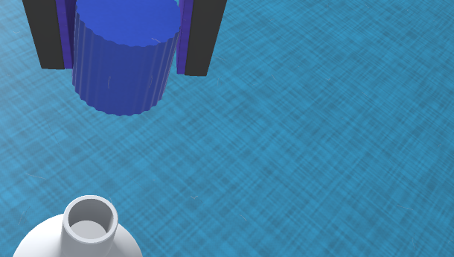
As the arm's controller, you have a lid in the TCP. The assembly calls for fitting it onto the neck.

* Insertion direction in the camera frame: [-0.26, 0.63, 0.74]
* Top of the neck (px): (91, 218)
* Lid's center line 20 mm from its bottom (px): (128, 24)
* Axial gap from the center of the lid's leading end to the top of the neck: 70.4 mm
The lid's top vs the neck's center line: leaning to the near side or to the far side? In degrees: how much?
0°
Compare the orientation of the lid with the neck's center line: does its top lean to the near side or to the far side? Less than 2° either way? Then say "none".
none
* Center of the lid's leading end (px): (119, 80)
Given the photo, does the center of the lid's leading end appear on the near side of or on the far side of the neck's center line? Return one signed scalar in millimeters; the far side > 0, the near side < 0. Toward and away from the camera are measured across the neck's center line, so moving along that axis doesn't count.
4.8
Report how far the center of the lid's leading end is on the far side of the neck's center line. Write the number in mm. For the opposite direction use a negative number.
4.8
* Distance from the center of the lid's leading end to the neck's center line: 4.9 mm
